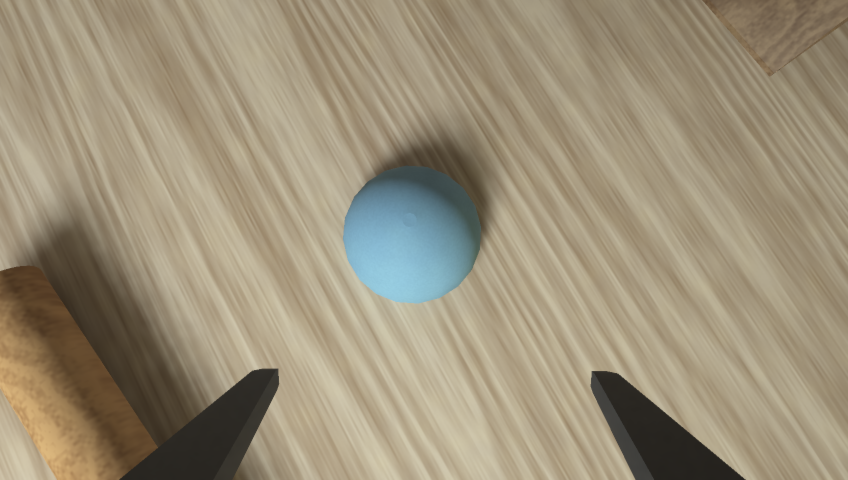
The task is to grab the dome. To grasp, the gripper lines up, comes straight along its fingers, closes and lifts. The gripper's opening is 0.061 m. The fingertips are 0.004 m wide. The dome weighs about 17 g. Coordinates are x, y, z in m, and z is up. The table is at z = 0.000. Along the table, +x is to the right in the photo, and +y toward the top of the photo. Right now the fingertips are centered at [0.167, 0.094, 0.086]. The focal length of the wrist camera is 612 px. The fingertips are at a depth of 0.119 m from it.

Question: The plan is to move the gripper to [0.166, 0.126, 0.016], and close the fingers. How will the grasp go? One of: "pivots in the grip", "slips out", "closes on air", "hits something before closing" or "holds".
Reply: slips out
